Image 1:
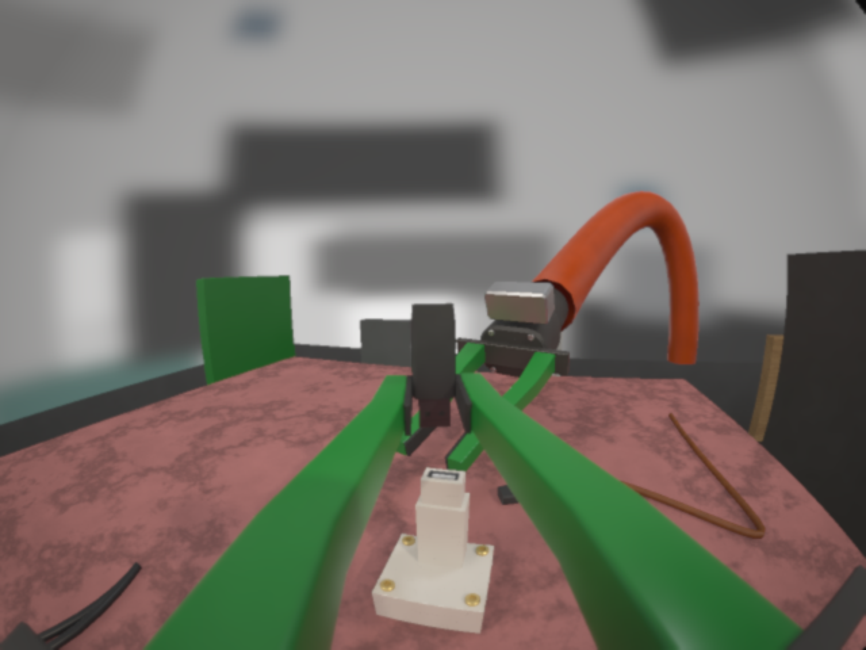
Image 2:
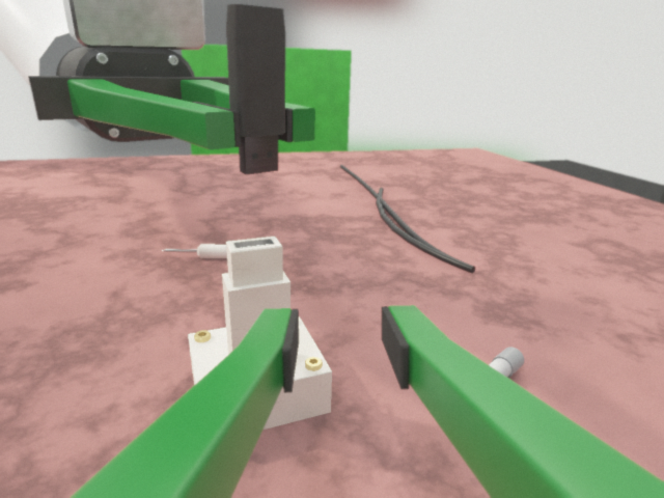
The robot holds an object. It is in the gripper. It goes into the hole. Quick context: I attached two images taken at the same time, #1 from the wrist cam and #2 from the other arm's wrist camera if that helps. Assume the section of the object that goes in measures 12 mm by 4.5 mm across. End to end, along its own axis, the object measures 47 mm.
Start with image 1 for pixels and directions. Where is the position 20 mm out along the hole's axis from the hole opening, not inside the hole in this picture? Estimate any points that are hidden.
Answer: (443,433)
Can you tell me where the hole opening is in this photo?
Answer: (443,475)
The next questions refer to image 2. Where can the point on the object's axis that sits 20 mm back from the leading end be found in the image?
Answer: (258,106)
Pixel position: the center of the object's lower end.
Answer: (259,171)
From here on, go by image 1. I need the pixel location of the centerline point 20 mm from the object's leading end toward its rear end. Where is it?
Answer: (433,375)
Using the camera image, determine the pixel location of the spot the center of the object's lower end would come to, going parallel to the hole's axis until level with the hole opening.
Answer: (435,476)
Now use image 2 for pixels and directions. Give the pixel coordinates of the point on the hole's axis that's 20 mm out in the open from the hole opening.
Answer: (251,185)
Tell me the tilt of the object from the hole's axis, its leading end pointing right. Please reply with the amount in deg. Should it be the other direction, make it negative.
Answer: -0.9
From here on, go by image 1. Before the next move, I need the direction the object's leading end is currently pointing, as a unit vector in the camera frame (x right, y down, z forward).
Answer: [0.02, 0.99, 0.11]
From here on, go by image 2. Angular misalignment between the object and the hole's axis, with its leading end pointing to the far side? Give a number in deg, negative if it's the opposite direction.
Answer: 2.0
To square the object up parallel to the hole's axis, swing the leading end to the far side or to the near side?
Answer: Near side
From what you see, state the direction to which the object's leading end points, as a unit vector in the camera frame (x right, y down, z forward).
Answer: [-0.05, 0.91, 0.41]
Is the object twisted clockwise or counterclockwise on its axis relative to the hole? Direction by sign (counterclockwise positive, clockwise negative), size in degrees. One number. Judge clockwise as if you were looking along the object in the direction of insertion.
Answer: 15.7
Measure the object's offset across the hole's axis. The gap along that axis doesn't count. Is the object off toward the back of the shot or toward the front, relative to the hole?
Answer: Toward the back
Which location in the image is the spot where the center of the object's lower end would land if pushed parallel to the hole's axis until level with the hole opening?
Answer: (262,240)
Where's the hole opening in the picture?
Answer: (254,243)
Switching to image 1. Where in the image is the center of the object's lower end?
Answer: (434,425)
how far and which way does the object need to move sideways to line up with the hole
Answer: 3 mm right
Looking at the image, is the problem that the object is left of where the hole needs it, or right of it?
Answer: It's left of it.
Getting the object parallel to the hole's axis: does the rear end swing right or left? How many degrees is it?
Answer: 0.0°
